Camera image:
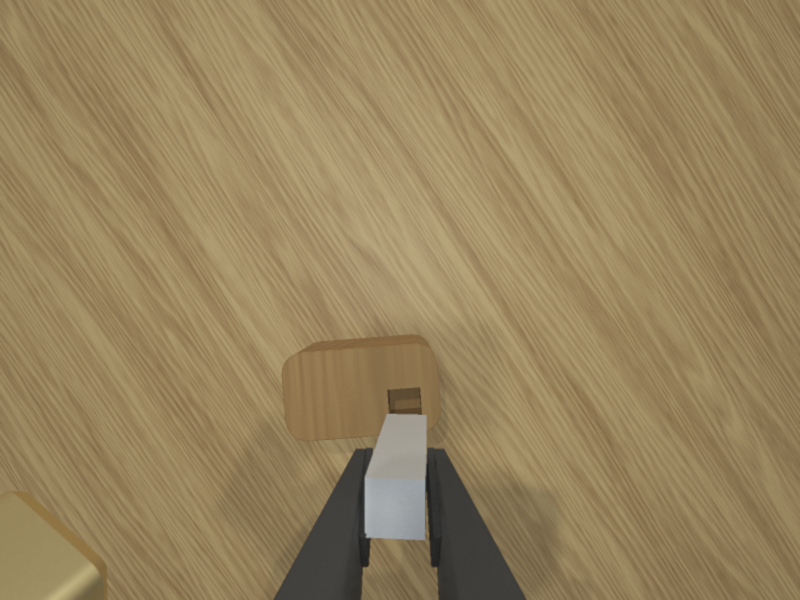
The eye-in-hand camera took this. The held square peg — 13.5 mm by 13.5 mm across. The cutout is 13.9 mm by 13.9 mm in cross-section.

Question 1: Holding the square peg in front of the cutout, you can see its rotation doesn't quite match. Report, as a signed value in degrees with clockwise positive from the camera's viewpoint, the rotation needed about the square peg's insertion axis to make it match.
-4 degrees
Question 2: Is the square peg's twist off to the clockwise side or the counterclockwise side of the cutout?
clockwise
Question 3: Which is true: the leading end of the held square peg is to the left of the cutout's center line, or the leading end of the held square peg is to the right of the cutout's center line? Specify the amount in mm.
0.2 mm right
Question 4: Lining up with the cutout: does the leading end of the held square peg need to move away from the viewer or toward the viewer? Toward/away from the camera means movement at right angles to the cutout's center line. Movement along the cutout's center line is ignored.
Toward
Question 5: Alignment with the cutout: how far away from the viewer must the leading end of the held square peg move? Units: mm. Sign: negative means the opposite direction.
-1.0
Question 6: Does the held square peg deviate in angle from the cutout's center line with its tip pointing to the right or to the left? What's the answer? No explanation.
Right
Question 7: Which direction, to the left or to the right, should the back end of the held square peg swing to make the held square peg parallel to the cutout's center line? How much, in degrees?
4° right
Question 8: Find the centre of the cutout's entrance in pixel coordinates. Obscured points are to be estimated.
[404, 404]
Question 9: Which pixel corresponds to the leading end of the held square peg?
[406, 434]
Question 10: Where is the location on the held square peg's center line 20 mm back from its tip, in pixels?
[402, 459]
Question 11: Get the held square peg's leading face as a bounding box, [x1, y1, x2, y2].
[386, 414, 426, 454]
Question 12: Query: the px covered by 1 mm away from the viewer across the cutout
2.4
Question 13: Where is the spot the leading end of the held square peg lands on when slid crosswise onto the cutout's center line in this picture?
[406, 431]
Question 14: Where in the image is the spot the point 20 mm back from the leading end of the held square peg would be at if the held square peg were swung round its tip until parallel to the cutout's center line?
[407, 459]
